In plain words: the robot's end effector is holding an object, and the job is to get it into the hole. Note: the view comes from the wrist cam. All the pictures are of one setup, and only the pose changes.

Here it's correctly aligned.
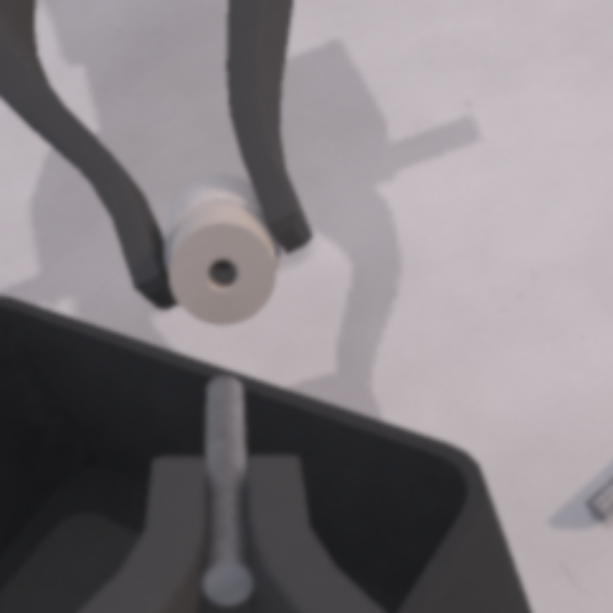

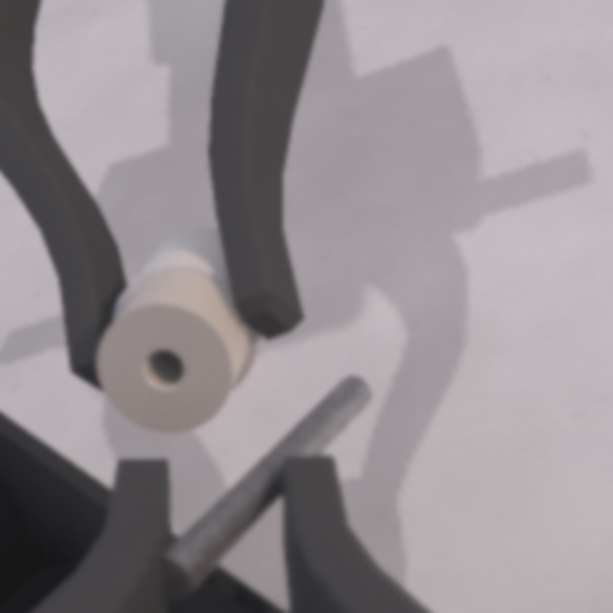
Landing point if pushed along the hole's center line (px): (355,389)
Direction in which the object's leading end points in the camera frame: [0.46, -0.28, 0.84]

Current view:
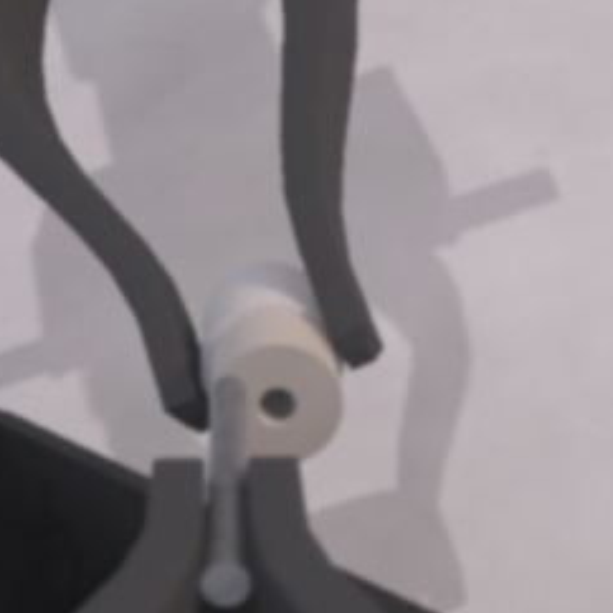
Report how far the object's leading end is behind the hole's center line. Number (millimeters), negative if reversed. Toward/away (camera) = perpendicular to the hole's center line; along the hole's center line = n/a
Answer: -6.2
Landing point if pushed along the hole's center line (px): (228,369)
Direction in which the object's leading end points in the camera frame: [0.01, -0.27, 0.96]

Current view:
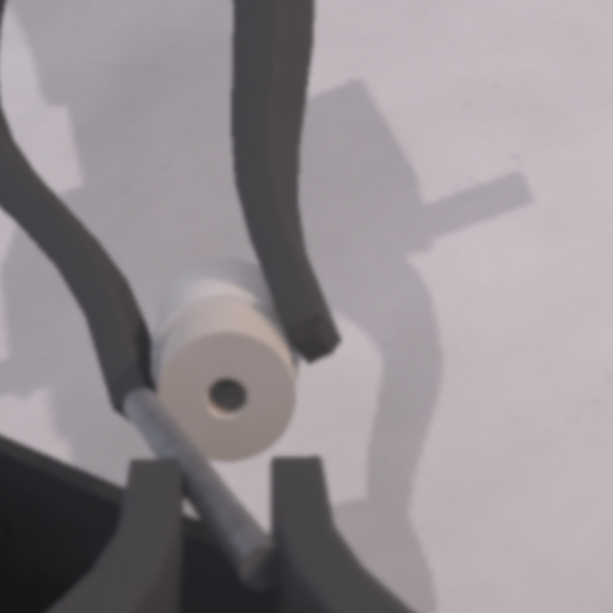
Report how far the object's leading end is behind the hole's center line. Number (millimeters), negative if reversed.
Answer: 1.0
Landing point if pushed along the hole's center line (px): (142,399)
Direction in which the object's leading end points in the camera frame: [-0.30, -0.21, 0.93]

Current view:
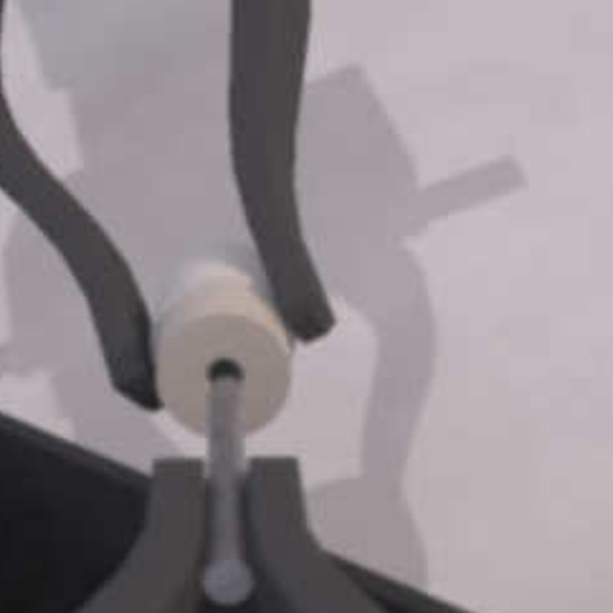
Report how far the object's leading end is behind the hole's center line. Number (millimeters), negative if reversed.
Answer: -0.1
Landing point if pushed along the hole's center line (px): (224,377)
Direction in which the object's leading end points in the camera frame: [-0.01, -0.26, 0.97]

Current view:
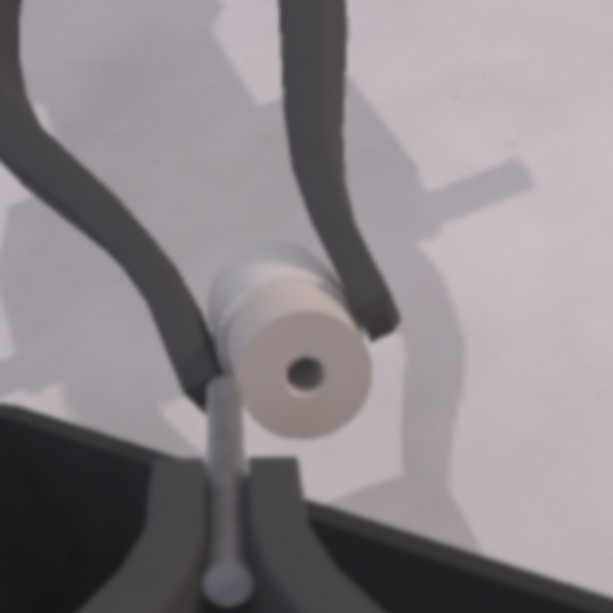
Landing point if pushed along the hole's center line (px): (222,384)
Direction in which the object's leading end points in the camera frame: [-0.01, -0.27, 0.96]
